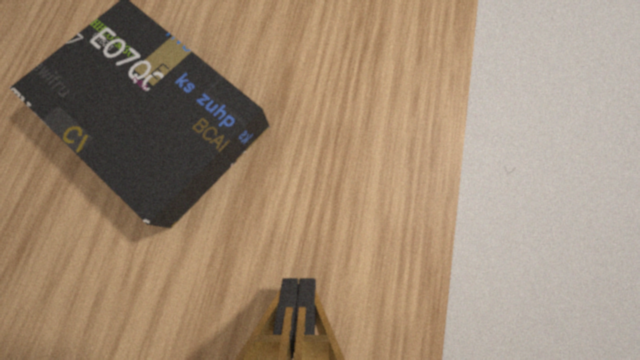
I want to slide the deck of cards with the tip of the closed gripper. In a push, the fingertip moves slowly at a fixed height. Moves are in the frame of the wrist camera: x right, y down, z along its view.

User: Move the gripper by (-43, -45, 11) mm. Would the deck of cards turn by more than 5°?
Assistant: No.
